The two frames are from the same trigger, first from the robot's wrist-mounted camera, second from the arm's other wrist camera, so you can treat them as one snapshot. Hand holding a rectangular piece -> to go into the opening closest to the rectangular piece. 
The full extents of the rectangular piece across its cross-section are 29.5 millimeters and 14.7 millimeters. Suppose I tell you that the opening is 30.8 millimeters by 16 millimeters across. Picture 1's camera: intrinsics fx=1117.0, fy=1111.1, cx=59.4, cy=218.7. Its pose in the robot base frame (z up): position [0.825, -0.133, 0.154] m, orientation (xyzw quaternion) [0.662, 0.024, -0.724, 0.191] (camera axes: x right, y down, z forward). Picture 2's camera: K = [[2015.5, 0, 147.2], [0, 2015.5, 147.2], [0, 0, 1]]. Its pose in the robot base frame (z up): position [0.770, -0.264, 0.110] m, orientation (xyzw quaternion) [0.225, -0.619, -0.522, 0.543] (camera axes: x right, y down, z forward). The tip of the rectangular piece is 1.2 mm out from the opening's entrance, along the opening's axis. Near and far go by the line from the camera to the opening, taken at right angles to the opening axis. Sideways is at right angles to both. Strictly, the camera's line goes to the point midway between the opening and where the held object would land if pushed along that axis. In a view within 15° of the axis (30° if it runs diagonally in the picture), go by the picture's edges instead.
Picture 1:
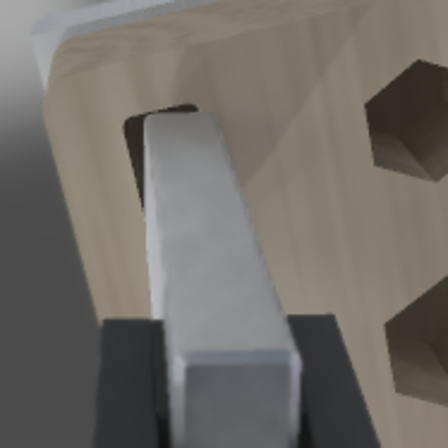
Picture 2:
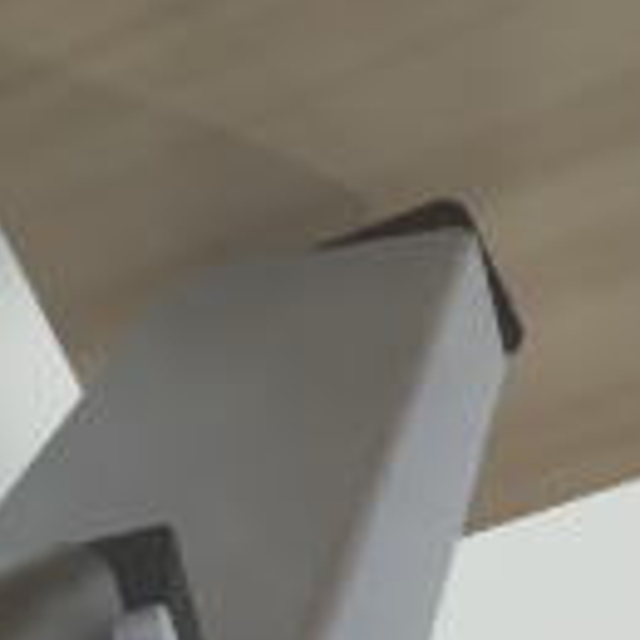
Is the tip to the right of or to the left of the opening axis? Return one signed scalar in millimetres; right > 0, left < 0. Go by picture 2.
-0.9
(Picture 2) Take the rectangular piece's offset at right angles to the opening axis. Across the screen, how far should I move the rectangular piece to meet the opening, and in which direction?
0.9 mm to the right
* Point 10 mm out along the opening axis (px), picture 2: (323, 367)
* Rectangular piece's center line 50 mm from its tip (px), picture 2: (207, 573)
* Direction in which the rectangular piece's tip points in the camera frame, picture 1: [0.04, -0.36, 0.93]
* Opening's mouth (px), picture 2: (342, 327)
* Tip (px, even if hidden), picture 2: (335, 321)
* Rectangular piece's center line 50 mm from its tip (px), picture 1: (199, 277)
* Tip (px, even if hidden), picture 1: (180, 179)
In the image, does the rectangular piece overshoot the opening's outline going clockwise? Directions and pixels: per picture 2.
Yes.
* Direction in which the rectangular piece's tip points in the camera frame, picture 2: [0.26, -0.27, 0.93]
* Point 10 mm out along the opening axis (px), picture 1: (177, 195)
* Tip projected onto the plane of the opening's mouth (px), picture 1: (179, 178)
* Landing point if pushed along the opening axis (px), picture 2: (337, 317)
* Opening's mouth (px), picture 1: (174, 179)
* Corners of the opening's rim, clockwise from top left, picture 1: (120, 118), (197, 100), (227, 237), (153, 253)
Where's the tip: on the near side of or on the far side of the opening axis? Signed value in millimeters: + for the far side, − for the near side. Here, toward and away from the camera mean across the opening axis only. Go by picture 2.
-0.7
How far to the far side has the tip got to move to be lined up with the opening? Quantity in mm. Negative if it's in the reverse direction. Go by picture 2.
+0.7
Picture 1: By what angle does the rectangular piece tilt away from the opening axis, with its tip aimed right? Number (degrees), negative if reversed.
0
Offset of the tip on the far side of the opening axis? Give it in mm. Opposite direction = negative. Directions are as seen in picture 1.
-0.1
